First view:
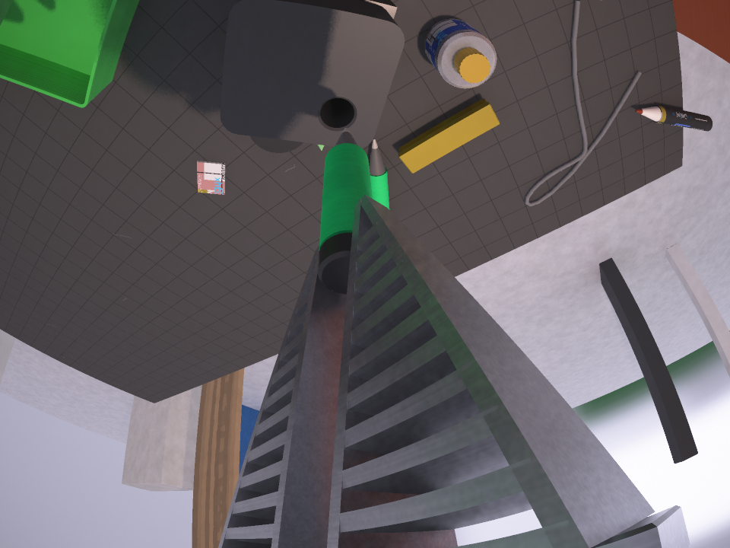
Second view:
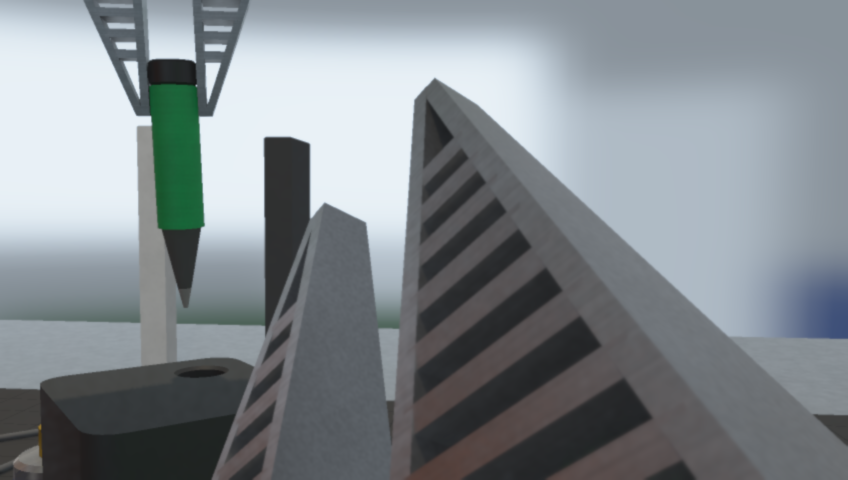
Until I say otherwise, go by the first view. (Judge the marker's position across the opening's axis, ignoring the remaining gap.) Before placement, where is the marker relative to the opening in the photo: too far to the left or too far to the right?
It's too far to the right.

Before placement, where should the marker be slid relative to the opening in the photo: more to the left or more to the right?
It should be slid more to the left.

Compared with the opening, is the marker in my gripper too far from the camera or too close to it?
It's too close to the camera.

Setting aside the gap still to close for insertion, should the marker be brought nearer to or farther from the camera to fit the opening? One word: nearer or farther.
farther

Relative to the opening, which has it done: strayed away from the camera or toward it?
toward

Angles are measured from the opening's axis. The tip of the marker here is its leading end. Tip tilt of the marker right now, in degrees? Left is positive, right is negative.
-2°

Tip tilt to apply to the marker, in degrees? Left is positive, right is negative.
+2°

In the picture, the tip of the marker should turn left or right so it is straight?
left

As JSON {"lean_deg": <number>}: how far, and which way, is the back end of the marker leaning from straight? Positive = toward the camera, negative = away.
{"lean_deg": 4}

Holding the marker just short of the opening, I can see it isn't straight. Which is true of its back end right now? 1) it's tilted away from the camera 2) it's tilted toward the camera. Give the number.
2
